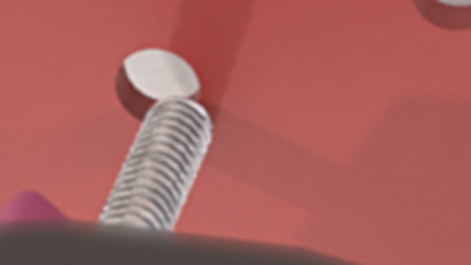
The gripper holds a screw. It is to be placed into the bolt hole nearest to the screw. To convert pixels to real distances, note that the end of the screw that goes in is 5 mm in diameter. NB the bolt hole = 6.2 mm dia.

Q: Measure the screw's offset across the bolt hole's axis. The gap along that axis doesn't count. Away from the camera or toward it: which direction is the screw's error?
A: Away from the camera.
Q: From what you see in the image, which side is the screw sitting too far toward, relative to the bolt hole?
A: The right
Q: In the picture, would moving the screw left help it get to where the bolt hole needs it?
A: Yes
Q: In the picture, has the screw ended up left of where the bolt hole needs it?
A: No
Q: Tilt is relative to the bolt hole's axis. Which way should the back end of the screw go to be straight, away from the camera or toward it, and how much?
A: Toward the camera, 2 degrees.
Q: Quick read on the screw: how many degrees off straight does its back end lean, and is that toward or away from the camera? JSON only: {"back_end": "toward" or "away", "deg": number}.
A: {"back_end": "away", "deg": 2}
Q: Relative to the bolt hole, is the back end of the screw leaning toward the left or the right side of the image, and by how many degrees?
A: Toward the left side, 3 degrees
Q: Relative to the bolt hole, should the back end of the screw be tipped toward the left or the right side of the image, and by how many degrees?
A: Toward the right side, 3 degrees
